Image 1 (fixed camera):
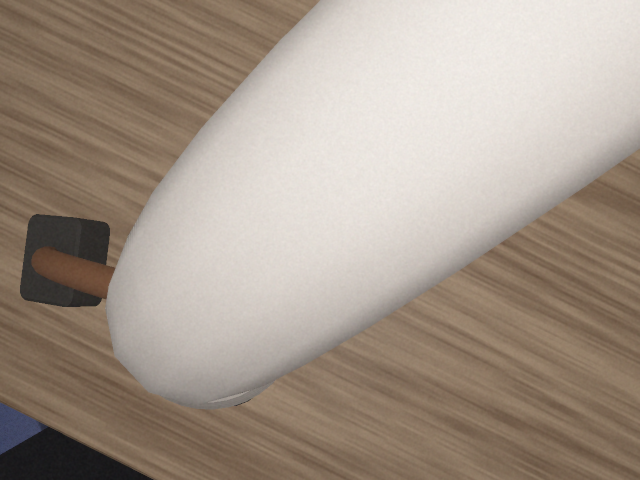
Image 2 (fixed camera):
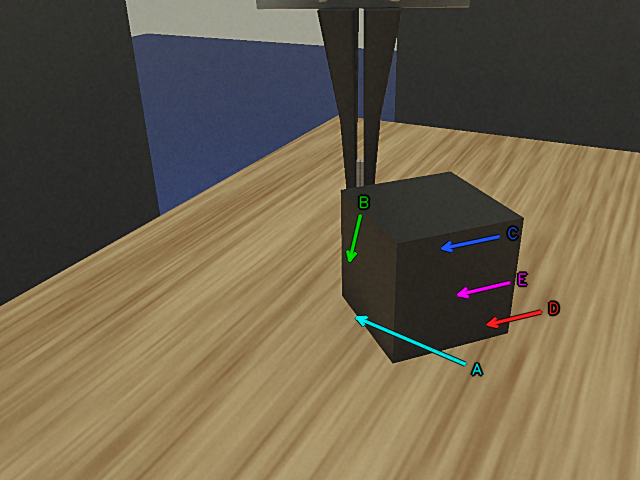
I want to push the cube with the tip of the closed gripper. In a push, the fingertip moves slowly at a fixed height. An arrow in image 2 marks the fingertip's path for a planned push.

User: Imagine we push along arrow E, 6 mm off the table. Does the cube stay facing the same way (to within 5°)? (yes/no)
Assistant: yes

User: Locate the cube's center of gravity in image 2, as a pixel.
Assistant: [423, 260]
